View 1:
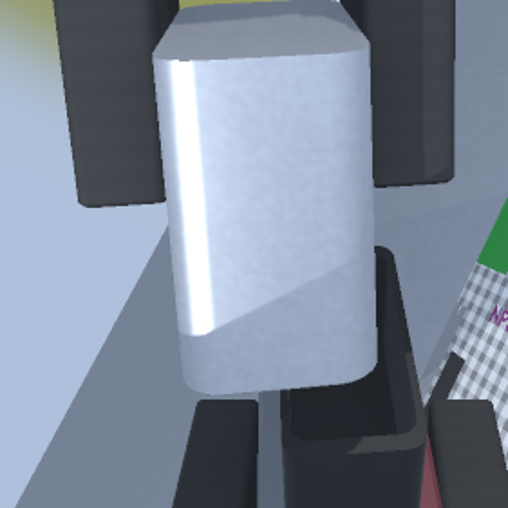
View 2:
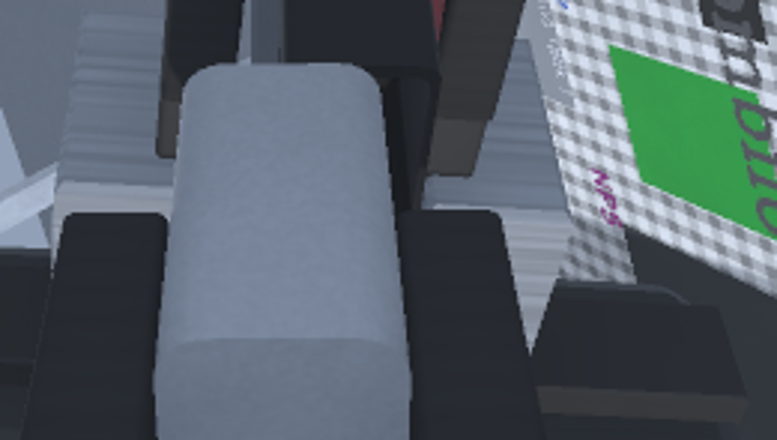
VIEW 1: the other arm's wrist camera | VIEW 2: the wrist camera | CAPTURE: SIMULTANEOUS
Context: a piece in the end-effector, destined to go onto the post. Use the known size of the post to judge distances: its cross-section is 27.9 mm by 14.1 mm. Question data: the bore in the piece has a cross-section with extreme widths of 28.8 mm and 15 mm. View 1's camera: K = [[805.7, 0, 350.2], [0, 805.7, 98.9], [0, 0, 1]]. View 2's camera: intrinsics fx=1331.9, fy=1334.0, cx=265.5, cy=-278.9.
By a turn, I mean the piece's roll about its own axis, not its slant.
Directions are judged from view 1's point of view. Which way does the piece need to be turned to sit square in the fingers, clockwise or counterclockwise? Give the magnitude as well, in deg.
0°
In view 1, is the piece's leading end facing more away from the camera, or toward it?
Away
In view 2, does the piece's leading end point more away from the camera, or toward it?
Away
